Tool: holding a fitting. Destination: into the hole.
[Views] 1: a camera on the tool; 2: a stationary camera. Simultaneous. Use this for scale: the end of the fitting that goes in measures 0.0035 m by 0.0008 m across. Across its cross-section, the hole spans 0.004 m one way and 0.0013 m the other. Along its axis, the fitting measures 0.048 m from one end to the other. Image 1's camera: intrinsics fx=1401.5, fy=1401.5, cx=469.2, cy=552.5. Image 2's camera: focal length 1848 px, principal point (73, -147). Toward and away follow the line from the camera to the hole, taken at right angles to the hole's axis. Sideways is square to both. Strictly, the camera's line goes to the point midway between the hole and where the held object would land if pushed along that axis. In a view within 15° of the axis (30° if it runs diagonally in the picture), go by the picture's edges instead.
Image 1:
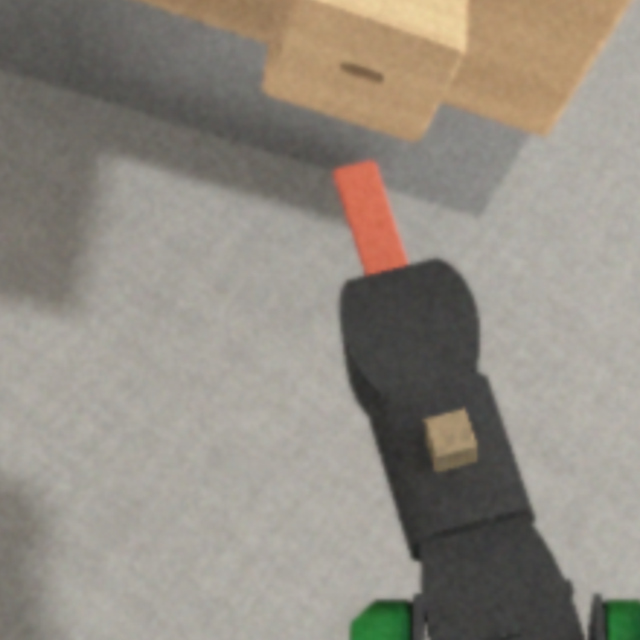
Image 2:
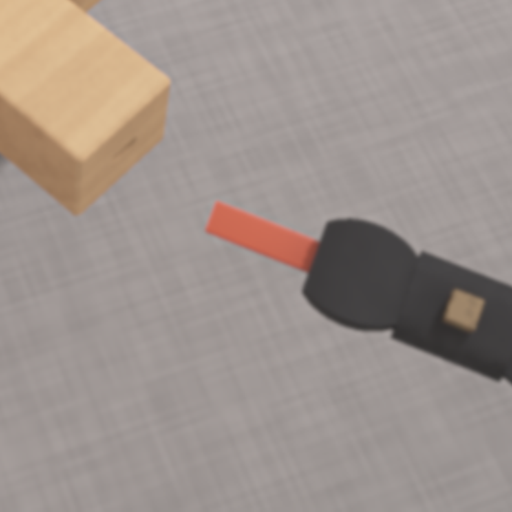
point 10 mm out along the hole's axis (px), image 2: (194, 206)
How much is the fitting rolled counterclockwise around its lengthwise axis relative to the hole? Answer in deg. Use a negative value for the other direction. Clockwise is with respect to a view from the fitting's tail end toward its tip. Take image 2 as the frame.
23
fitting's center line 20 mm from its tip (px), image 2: (393, 289)
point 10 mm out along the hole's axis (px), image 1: (354, 159)
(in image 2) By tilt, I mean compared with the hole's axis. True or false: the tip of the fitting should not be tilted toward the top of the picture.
False
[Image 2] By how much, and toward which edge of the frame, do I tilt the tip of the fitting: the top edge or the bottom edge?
17° toward the top edge
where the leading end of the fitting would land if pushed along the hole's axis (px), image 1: (363, 59)
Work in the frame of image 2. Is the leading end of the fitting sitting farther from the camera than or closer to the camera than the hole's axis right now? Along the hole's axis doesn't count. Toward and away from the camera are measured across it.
closer
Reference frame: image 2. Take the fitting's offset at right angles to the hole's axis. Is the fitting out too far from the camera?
No
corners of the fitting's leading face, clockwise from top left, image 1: (332, 170), (374, 160), (374, 166), (333, 176)
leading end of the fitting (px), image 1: (353, 168)
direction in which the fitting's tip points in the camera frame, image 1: [-0.29, -0.90, 0.32]
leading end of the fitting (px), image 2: (210, 216)
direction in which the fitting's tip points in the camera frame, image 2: [-0.92, -0.33, 0.21]
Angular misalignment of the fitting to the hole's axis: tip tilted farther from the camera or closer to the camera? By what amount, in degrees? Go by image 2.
11° closer
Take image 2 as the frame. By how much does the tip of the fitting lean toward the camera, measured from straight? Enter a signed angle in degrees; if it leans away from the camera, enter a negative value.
11°
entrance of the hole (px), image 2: (124, 149)
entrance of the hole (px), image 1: (362, 72)
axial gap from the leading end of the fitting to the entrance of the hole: 12 mm
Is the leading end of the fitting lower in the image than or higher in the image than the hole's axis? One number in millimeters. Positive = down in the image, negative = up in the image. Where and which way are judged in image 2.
0
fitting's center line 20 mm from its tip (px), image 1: (423, 385)
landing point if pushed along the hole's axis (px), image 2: (122, 144)
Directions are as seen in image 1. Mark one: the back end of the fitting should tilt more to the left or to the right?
left
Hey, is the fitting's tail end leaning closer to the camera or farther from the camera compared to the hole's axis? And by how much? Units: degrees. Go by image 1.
7° farther
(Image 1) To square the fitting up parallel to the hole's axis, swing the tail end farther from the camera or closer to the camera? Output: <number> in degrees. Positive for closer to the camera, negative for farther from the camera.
7
